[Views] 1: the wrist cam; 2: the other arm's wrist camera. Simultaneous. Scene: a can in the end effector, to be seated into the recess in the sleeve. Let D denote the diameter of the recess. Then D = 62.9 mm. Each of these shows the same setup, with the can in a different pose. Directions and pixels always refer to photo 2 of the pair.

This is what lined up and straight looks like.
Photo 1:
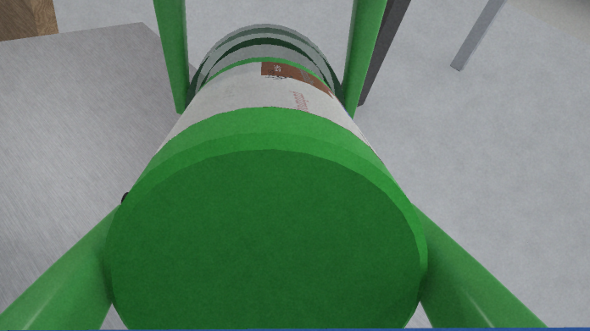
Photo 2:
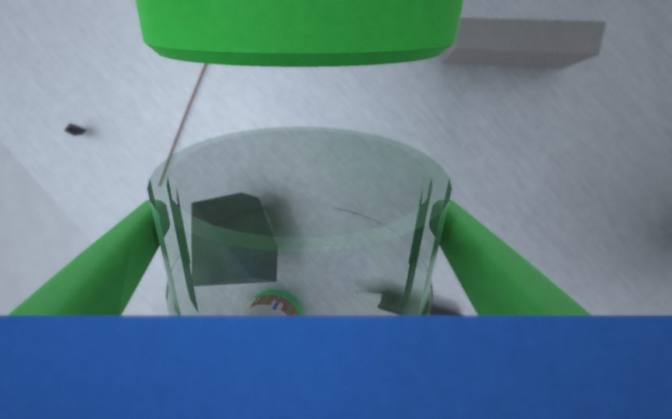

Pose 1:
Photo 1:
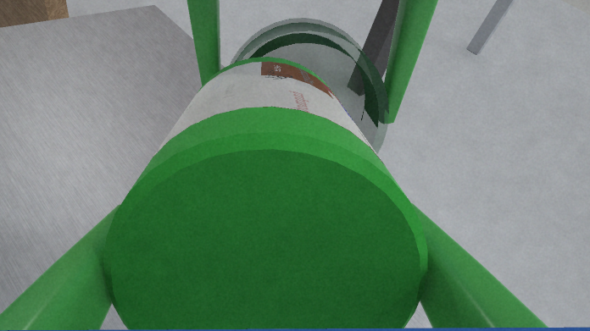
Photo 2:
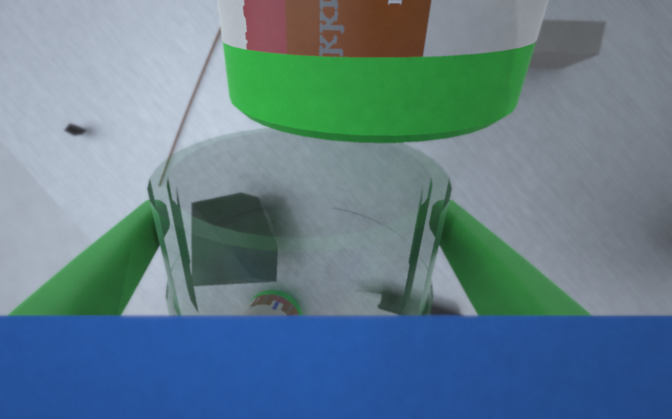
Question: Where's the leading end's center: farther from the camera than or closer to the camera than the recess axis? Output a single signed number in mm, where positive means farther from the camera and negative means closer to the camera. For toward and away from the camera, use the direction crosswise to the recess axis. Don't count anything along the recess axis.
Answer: 2.9

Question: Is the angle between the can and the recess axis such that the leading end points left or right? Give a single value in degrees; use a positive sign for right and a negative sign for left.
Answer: 0.9

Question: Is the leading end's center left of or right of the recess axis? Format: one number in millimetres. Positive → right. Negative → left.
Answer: 14.7

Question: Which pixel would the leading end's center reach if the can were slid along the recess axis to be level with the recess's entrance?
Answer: (358, 164)

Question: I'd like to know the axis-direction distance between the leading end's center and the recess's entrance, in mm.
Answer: 16.5 mm
